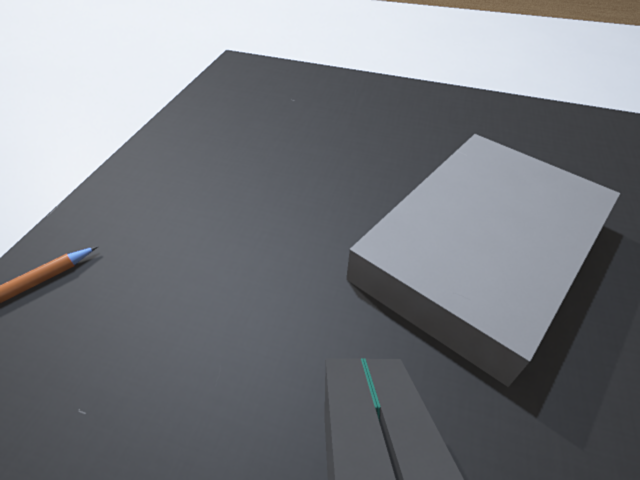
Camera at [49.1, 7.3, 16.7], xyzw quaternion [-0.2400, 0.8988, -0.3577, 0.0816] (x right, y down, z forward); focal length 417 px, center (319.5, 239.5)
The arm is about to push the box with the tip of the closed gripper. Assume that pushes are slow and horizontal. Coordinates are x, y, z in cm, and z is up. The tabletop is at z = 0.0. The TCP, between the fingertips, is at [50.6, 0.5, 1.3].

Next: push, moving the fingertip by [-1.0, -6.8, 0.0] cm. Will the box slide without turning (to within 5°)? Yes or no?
Yes
